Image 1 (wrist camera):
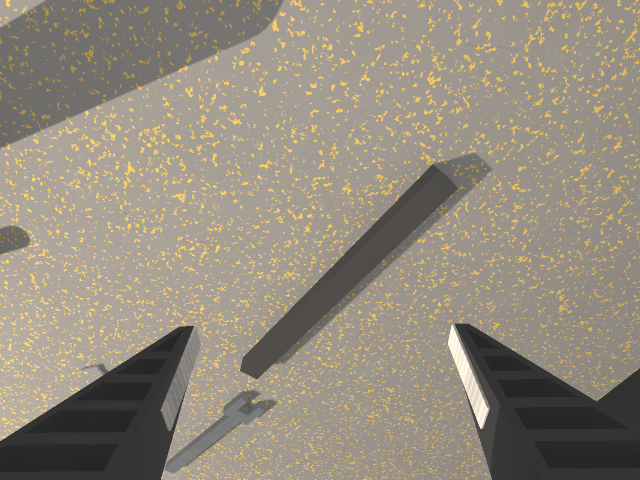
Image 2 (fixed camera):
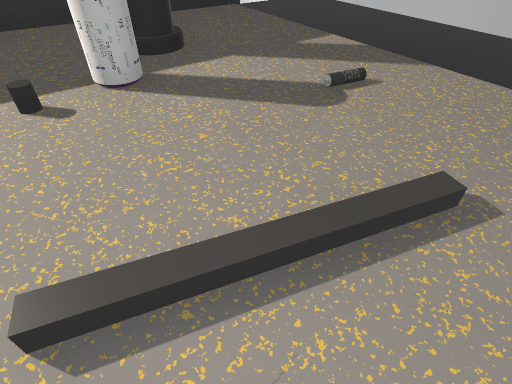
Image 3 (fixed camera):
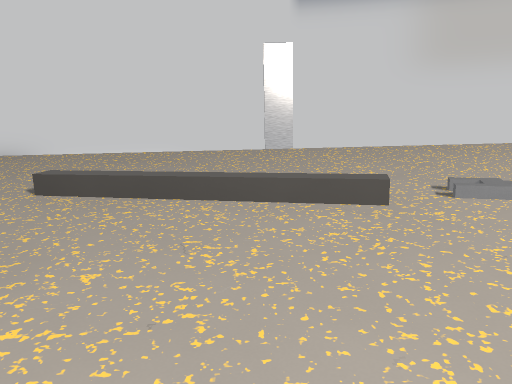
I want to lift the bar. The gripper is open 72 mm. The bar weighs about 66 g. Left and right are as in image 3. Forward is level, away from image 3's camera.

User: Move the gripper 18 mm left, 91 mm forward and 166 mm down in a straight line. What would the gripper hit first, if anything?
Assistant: Nothing
